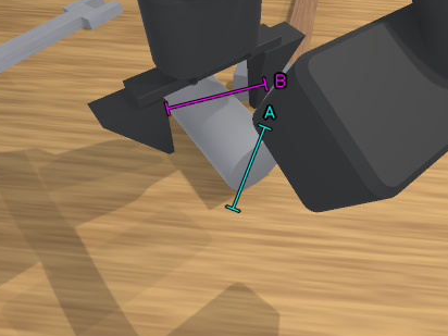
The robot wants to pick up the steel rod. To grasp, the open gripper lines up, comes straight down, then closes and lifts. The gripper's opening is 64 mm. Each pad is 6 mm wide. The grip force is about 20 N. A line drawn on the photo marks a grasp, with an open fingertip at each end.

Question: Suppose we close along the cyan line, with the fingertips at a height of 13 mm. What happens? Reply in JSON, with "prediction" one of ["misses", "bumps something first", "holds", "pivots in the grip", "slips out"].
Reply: {"prediction": "slips out"}
